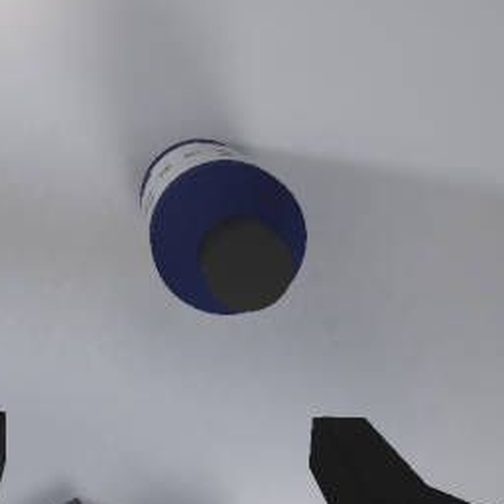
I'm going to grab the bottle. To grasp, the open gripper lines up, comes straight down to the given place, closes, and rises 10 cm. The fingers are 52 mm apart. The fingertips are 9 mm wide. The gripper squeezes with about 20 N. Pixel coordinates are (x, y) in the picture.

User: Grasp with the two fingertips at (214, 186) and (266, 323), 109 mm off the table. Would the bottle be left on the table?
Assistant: No.
